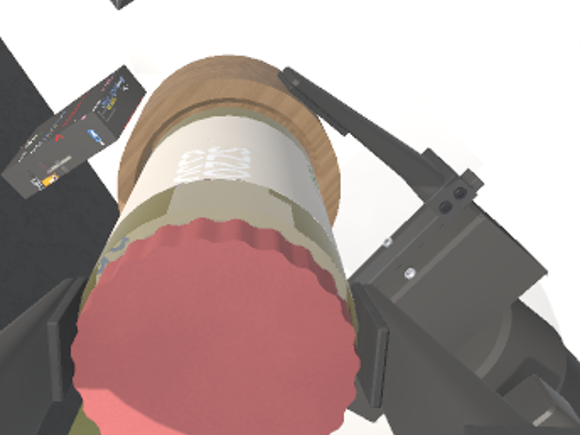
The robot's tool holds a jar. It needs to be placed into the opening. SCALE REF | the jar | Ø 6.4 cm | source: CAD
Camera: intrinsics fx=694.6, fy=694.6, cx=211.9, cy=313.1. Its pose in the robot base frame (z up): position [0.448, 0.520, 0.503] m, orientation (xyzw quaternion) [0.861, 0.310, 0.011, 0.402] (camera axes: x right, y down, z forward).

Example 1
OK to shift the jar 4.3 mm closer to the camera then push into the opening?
Not yet. That move goes the wrong way. Move the jar 4.3 mm farther from the camera. Then guide it straight in.
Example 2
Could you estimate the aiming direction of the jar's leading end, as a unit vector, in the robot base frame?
[0.04, -0.37, -0.93]
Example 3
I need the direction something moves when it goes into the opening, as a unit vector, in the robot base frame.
[0.00, -0.36, -0.93]
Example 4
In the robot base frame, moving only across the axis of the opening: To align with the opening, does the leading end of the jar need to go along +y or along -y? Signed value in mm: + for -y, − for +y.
3.2
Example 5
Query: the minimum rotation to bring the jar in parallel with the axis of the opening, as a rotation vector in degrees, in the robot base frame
[0, 2, -1]
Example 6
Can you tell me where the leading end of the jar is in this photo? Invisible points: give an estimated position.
[228, 194]
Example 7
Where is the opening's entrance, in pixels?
[228, 195]
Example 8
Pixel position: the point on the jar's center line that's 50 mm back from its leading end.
[224, 243]
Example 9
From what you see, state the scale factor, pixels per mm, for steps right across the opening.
2.6
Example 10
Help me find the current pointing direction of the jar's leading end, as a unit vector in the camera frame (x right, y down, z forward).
[0.05, -0.45, 0.89]
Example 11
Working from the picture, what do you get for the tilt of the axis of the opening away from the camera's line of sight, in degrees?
18.8°
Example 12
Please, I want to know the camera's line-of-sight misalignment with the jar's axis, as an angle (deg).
17.3°
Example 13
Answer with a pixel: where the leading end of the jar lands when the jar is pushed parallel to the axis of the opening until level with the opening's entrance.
[228, 184]
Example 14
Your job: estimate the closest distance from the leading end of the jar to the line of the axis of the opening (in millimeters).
4.3 mm
